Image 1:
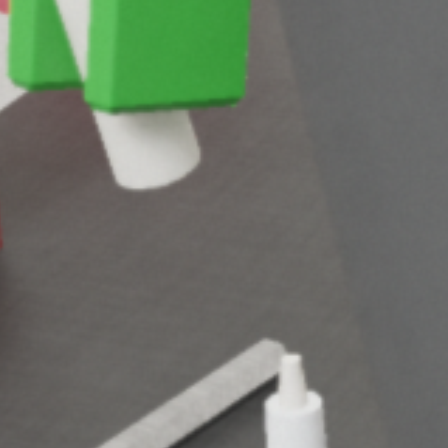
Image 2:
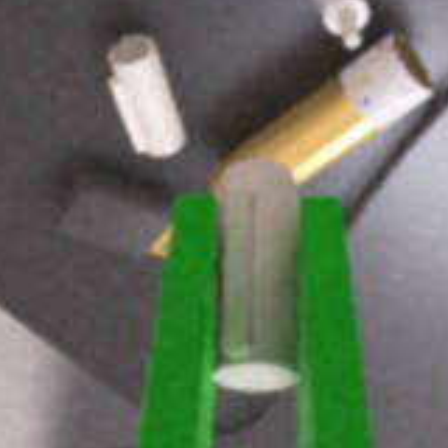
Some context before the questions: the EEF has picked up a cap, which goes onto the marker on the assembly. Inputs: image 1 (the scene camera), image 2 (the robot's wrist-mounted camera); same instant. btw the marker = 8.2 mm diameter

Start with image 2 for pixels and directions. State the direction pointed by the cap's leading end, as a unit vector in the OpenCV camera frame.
[0.01, -0.89, 0.46]
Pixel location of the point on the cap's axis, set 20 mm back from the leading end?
[256, 298]
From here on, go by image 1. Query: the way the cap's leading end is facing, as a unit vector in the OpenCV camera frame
[0.20, 0.87, 0.46]
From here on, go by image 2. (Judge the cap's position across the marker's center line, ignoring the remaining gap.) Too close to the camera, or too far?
Too far.
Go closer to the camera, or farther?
Closer.
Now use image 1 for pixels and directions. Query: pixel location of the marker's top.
[290, 358]
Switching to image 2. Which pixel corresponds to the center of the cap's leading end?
[258, 178]
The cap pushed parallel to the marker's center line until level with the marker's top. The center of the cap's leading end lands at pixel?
[246, 74]
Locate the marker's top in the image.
[352, 41]
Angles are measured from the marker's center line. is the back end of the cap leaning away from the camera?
yes
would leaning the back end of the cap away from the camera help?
no
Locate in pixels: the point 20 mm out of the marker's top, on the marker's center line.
[373, 123]
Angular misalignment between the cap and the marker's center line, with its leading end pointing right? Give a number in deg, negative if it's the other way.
7
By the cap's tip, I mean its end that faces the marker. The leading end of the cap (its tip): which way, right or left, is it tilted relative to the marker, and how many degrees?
Right, 7°
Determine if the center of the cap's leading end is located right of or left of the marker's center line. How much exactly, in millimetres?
left, 19 mm
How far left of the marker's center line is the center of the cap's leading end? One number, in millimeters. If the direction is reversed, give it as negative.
19
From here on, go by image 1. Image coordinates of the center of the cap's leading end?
[159, 168]
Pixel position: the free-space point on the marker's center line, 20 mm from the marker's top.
[281, 224]
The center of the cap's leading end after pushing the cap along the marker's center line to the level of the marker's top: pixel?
[173, 331]
